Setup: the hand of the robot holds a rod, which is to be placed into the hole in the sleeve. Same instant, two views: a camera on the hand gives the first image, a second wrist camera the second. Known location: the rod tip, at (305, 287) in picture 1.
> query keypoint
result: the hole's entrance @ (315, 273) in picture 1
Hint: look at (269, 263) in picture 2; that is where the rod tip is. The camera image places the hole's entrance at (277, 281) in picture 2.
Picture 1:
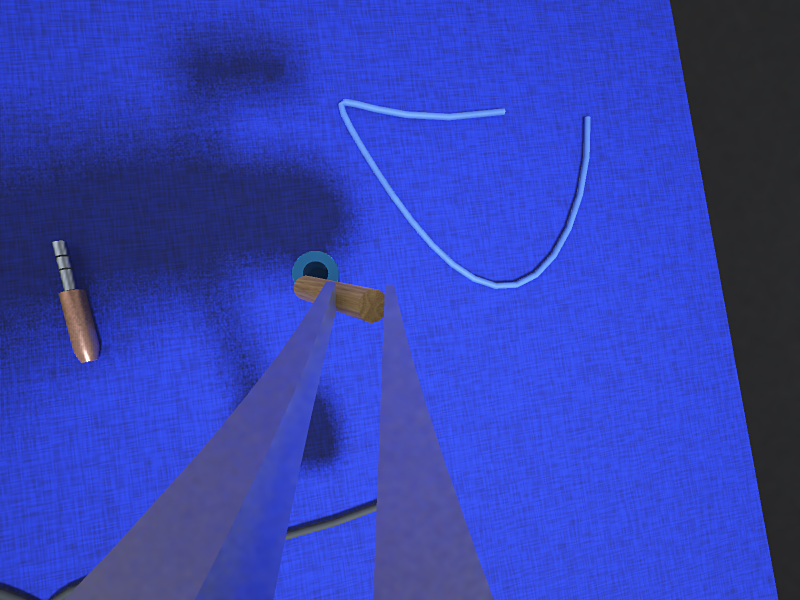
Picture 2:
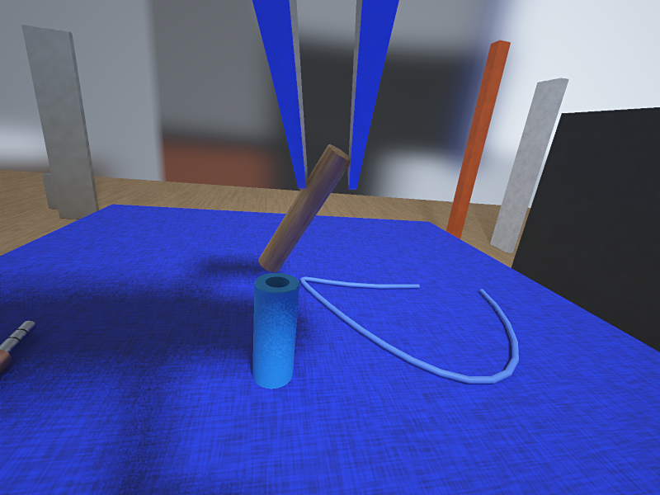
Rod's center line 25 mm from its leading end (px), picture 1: (328, 294)
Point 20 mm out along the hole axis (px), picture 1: (311, 267)
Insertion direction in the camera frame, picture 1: [-0.15, 0.06, 0.99]
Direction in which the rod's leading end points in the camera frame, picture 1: [-0.57, -0.12, 0.82]
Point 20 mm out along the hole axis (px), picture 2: (279, 244)
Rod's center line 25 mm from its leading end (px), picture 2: (296, 222)
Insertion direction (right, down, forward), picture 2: [-0.10, 0.94, 0.33]
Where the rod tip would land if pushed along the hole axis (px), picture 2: (268, 289)
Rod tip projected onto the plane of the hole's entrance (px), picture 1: (308, 290)
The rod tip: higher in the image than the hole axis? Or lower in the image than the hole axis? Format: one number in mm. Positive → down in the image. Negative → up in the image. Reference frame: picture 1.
8.1
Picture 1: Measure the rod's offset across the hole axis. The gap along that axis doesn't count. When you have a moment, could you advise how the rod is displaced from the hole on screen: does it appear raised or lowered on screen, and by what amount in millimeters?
Lowered, 8.1 mm
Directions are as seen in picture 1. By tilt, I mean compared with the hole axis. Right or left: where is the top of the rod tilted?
right
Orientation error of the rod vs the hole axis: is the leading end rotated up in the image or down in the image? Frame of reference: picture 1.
Up
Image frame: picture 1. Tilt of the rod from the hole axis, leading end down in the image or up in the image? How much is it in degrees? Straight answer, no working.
10° up
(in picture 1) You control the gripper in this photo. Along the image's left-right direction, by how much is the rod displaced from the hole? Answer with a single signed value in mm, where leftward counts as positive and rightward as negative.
+3.2 mm
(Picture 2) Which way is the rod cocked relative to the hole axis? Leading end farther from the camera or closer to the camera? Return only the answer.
Farther
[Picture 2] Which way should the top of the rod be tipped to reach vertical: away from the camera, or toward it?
away
